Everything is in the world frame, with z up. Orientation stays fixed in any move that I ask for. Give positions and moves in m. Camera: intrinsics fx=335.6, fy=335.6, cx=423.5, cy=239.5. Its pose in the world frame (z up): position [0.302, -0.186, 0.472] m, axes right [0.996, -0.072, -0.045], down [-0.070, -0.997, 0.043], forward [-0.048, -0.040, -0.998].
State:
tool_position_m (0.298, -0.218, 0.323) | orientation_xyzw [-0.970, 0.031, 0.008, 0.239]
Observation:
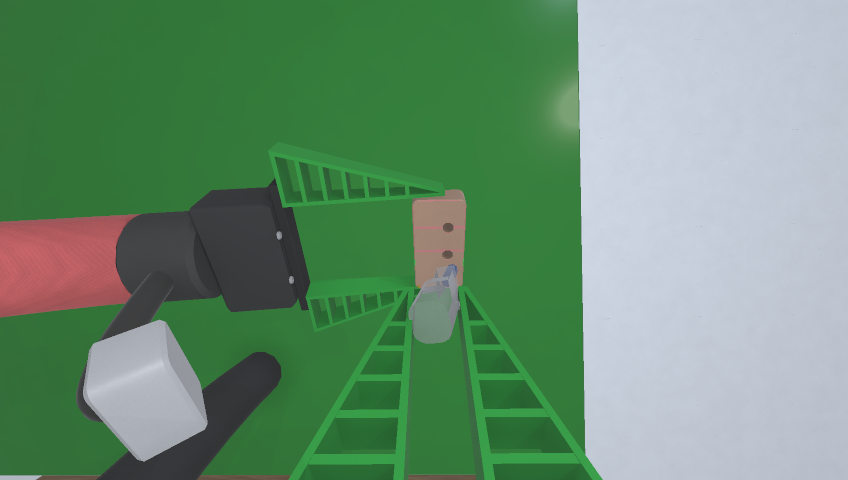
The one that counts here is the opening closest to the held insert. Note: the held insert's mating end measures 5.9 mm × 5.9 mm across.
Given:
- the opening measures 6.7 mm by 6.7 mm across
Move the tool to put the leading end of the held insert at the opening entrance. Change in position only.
(0.000, 0.023, -0.031)
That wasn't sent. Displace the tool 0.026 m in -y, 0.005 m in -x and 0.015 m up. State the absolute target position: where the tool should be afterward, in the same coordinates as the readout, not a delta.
(0.293, -0.244, 0.338)
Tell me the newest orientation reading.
[-0.970, 0.031, 0.008, 0.239]
